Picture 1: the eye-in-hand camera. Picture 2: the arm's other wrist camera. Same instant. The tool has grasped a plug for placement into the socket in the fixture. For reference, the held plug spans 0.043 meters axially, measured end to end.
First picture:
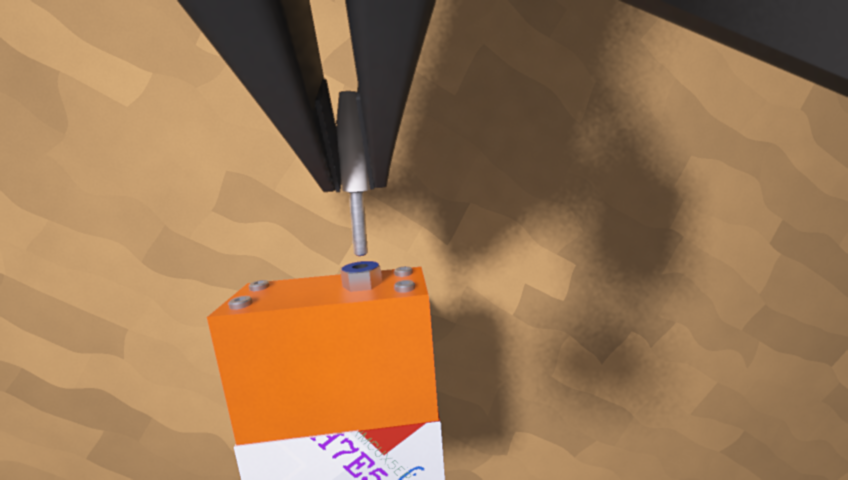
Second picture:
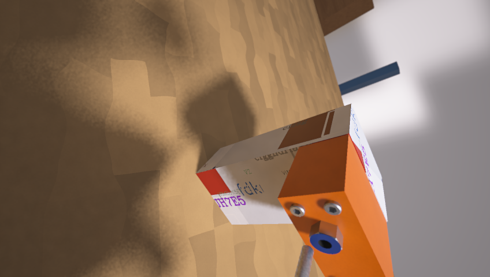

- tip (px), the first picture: (361, 254)
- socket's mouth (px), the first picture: (360, 266)
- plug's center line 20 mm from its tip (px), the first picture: (355, 182)
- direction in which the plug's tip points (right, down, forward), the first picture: [0.03, 0.97, 0.23]
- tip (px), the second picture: (308, 247)
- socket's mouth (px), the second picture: (324, 244)
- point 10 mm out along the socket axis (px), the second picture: (320, 274)
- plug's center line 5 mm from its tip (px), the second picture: (305, 261)
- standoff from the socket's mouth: 2 mm
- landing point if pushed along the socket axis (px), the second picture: (309, 243)
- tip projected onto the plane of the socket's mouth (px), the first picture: (361, 260)
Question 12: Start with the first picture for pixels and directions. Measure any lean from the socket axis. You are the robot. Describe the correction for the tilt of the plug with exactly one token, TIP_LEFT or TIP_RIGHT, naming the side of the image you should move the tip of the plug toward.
TIP_RIGHT
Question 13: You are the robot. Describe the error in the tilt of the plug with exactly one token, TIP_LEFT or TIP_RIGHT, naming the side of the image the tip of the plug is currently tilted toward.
TIP_LEFT
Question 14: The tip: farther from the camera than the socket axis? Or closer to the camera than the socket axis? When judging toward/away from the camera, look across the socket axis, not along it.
farther
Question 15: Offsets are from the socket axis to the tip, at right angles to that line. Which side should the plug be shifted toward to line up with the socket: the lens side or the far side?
the lens side
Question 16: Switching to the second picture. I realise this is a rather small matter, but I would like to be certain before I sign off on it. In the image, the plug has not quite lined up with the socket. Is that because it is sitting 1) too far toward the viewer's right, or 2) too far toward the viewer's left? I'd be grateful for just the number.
2
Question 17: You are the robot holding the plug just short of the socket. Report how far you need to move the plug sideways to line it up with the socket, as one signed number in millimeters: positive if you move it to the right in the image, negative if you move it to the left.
+5 mm
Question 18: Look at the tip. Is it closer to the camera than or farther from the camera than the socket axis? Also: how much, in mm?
3 mm farther
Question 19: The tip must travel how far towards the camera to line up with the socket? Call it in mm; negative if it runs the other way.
3
